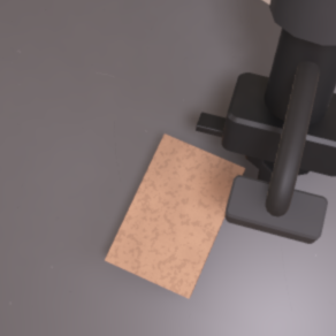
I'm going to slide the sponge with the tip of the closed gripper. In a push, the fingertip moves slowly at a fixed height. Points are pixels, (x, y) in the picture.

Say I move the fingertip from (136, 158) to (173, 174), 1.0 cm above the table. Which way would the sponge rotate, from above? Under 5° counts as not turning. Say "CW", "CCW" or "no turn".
CW
